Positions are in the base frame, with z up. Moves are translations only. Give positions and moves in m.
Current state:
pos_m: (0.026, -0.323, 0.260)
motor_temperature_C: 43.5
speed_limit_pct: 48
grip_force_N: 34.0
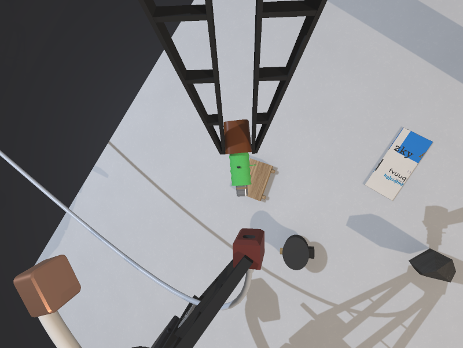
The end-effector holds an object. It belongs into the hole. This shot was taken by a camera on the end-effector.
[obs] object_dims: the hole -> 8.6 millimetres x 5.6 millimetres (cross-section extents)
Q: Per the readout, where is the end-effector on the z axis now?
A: 0.260 m
